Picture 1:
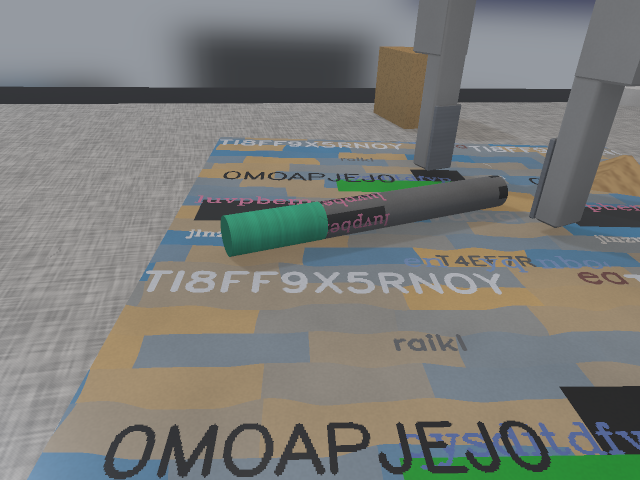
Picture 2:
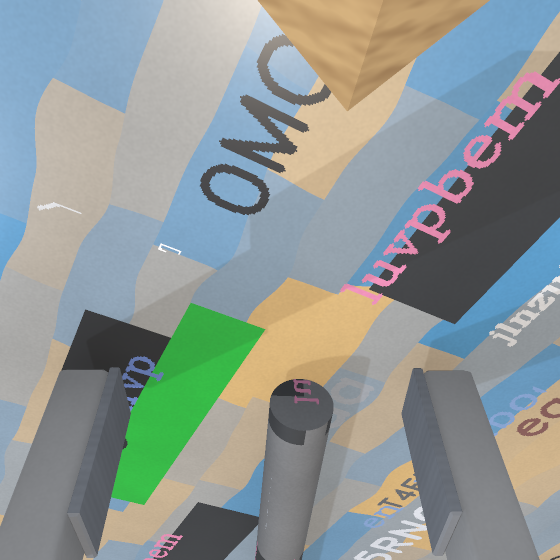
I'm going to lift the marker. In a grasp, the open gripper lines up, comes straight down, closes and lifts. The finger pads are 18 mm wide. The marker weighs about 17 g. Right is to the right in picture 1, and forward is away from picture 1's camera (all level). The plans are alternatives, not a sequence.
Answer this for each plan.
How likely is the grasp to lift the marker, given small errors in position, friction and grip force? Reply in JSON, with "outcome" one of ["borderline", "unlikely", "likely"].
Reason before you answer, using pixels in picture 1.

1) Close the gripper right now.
Open fingertips: (439, 169) and (541, 214)
Their height above the table: 6 mm
Way in: clear.
The fingers overlap it by 10 mm from their tips.
Width at the pads: 15 mm
Once gripped, the pads press on it head-on.
Weight: about 17 g
Center of mass: (379, 210), 68 mm horizontally from the middle of where it's gripped
The pads can hold that.
Answer: {"outcome": "likely"}

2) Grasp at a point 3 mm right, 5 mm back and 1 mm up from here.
Open fingertips: (446, 171) and (552, 217)
Their height above the table: 6 mm
Way in: clear.
The fingers overlap it by 10 mm from their tips.
Width at the pads: 15 mm
Once gripped, the pads press on it head-on.
Weight: about 17 g
Center of mass: (379, 210), 68 mm horizontally from the middle of where it's gripped
The pads can hold that.
Answer: {"outcome": "likely"}
